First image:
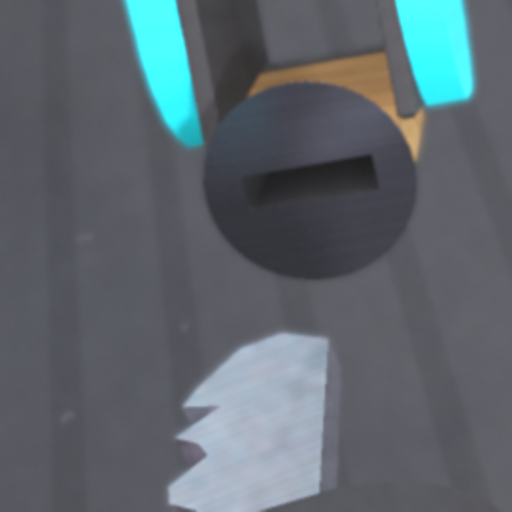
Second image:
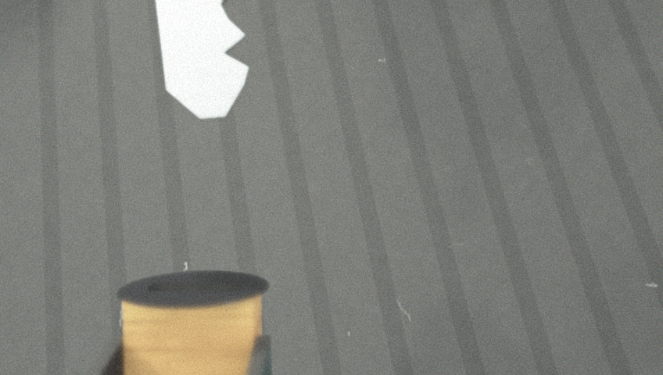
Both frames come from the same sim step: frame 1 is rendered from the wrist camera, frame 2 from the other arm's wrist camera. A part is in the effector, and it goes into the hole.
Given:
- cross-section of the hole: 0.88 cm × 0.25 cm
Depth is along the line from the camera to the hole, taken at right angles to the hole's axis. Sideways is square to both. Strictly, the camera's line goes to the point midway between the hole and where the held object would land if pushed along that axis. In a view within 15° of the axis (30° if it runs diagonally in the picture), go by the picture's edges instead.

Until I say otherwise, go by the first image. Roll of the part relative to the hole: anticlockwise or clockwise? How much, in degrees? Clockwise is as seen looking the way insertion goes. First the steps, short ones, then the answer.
Across its leading end, its midline runs from (246, 362) to (287, 347)
Matched to the hole, that would run from (245, 359) to (288, 350)
So it's rolled about 9° anticlockwise
Final answer: 9° anticlockwise
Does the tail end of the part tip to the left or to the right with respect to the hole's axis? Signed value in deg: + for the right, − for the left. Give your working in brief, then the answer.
Leading end at (267, 354)
10 mm back along its center line: (253, 447)
If it were straight, that would be at (234, 451)
The difference has a component of 16.5 px to the right
At about 20.61 px/mm, that's 16.5 / 20.61 = 0.8 mm
Its tail end leans asin(0.8 / 10) = 5° that way, so its leading end points to the left
Final answer: 5
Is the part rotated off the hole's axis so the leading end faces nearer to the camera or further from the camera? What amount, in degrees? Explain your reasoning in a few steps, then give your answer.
If it were straight, the part would be seen about 29° from end-on
It's seen about 27° from end-on
Its tail end leans 29 - 27 = 2° nearer to the camera, so its leading end points further from the camera
Final answer: 2° further
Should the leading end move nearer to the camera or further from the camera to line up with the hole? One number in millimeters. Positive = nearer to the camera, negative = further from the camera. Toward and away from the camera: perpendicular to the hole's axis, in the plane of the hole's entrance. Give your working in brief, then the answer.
The first image: leading end at (267, 354), hole at (310, 182)
The second image: leading end at (212, 117), hole at (195, 287)
Let g be the gap along the axis, d the offset away from the first image's camera, and s the offset to the right in the first image
s ≈ 0.9 mm
In the first image it looks 9.8 mm out along the axis: 0.38 g + 0.93 d - 0.01 s = 9.8
In the second image it looks 16.7 mm out along the axis: 0.97 g + 0.18 d + 0.17 s = 16.7
Solving: g = 16.3 mm, d = 3.9 mm
Final answer: 3.9
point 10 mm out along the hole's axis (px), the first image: (288, 242)
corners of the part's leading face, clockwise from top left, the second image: (199, 118), (224, 115), (225, 116), (200, 119)
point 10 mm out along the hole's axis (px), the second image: (193, 183)
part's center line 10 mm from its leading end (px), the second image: (201, 16)
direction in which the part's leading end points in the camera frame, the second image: [0.09, 0.99, 0.08]
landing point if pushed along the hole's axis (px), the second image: (215, 278)
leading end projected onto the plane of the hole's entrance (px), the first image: (306, 239)
